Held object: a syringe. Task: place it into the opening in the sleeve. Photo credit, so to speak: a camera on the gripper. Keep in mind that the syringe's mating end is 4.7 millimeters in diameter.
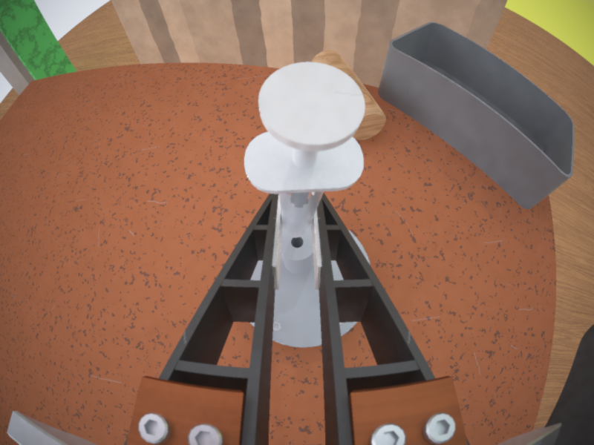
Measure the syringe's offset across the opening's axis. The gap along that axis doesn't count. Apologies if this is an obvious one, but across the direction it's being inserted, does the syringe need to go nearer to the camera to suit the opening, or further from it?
nearer
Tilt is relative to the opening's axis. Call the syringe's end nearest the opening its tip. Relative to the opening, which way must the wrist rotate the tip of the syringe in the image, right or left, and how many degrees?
Right, 2 degrees
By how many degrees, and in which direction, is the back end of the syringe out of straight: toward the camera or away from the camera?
12°, toward the camera
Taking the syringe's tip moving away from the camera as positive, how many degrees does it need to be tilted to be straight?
-12°
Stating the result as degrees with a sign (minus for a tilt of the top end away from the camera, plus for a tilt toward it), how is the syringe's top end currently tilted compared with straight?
+12°
